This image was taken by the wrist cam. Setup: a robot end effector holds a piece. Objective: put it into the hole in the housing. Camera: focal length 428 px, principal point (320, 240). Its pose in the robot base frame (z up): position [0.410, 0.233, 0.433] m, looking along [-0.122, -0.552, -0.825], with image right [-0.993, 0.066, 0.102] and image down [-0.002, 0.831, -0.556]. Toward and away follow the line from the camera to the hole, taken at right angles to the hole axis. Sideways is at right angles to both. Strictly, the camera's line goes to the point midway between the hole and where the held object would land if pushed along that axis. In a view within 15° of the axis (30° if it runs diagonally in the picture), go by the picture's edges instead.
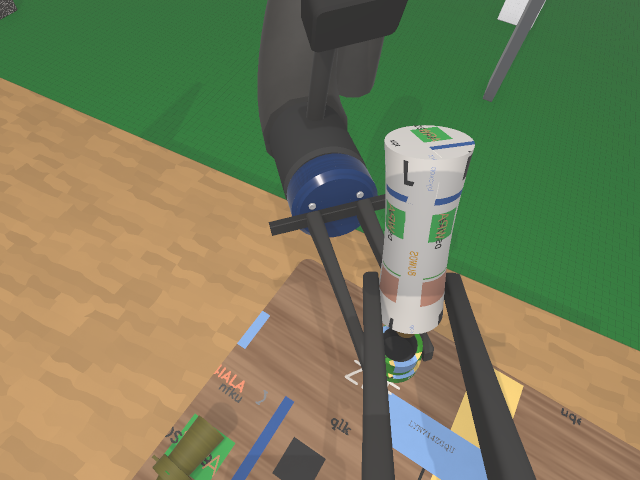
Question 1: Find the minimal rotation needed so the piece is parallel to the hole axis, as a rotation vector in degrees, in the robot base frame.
[-22, 3, 3]

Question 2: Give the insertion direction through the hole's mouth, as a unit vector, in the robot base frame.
[-0.16, -0.02, -0.99]

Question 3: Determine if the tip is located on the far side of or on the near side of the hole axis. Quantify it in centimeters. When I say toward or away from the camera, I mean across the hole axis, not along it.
near side, 0.35 cm

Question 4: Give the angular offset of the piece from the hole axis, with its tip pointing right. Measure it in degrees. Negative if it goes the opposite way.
7.2

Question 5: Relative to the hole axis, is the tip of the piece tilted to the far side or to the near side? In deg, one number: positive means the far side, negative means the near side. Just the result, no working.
-21.1

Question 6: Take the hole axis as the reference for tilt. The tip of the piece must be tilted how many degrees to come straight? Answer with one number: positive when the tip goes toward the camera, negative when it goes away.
-21.1°

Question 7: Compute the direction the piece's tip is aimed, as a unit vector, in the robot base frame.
[-0.10, 0.36, -0.93]
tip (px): (405, 331)
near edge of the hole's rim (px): (393, 360)
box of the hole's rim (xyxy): [381, 326, 417, 361]
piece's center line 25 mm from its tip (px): (410, 287)
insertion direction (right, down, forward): [0.05, 0.54, 0.84]
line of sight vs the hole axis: 20.0 degrees
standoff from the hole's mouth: 2.66 cm
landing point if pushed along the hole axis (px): (399, 351)
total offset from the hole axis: 0.37 cm
